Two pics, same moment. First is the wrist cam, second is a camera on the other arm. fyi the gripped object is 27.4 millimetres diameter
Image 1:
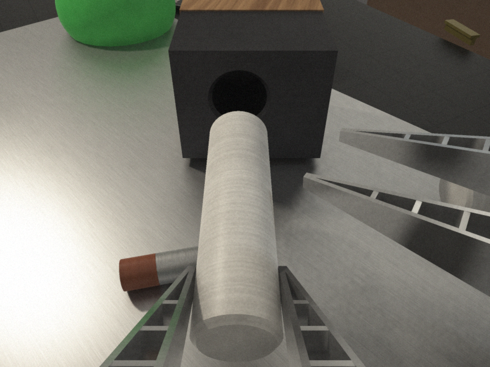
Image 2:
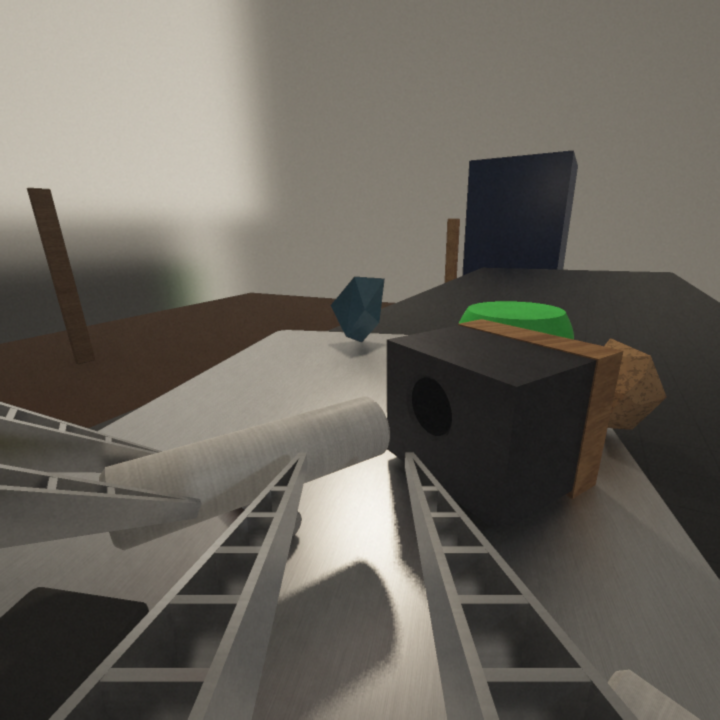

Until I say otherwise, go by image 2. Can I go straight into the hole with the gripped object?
Yes. It's lined up and straight, so push it straight in.
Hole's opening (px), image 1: (239, 99)
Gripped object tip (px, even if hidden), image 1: (238, 133)
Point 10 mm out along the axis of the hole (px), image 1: (239, 109)
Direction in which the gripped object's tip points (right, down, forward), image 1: [0.00, -0.68, 0.73]
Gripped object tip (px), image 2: (374, 424)
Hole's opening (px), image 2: (427, 407)
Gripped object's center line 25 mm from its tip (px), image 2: (325, 440)
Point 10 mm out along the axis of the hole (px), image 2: (411, 413)
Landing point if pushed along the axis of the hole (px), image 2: (427, 407)
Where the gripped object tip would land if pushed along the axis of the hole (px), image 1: (239, 99)
